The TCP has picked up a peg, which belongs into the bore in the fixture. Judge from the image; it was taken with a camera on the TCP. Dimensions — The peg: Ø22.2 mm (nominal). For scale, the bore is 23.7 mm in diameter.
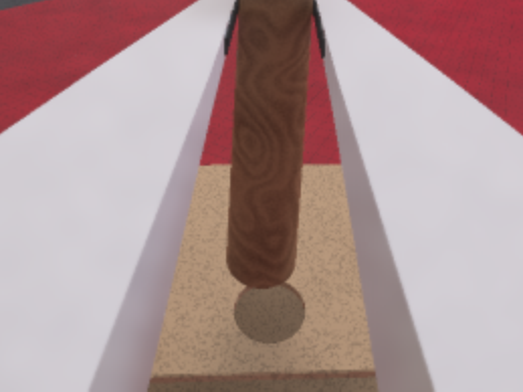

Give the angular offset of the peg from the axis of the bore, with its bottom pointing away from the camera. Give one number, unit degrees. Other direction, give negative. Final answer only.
3

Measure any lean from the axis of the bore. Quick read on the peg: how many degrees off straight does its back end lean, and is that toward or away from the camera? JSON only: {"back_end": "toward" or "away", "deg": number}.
{"back_end": "toward", "deg": 3}

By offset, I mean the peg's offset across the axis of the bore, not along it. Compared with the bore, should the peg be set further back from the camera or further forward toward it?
Further back

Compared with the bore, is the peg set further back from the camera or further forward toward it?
Further forward

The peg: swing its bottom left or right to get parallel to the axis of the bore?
right

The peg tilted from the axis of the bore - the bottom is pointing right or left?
left

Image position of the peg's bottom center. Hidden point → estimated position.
[260, 263]

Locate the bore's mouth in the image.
[269, 308]

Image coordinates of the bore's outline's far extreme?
[269, 279]

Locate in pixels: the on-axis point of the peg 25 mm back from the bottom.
[265, 189]

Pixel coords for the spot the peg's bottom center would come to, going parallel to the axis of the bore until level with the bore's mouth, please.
[259, 322]
